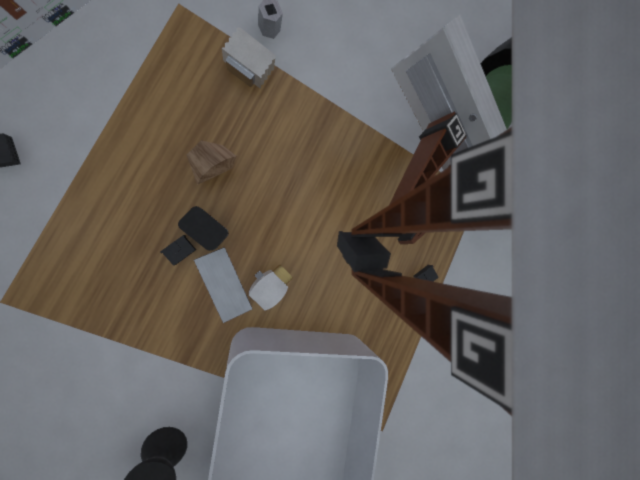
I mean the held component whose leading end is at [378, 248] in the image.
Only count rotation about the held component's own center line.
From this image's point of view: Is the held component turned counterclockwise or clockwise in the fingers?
Clockwise

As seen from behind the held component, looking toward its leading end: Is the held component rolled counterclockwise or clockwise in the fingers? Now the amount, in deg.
28° clockwise

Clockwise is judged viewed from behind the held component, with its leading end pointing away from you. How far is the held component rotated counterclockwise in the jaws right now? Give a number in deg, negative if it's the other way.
-28

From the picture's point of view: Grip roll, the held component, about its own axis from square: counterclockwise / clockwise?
Clockwise
